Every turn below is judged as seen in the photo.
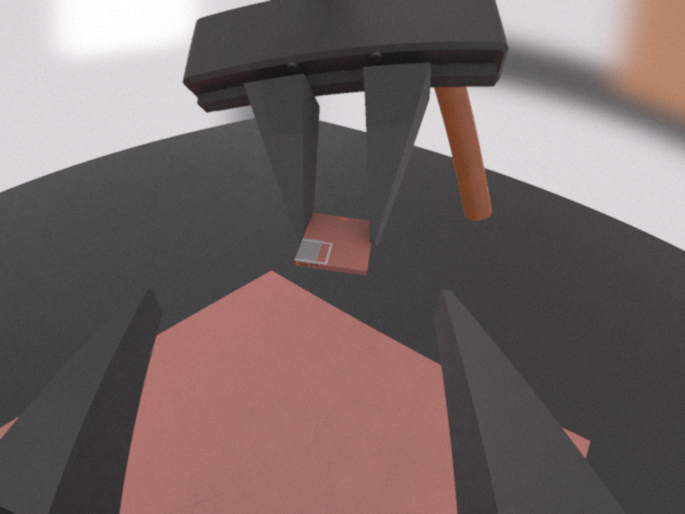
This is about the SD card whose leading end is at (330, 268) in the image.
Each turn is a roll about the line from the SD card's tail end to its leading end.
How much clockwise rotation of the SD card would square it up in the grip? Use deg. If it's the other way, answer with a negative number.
-12
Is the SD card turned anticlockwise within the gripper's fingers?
No
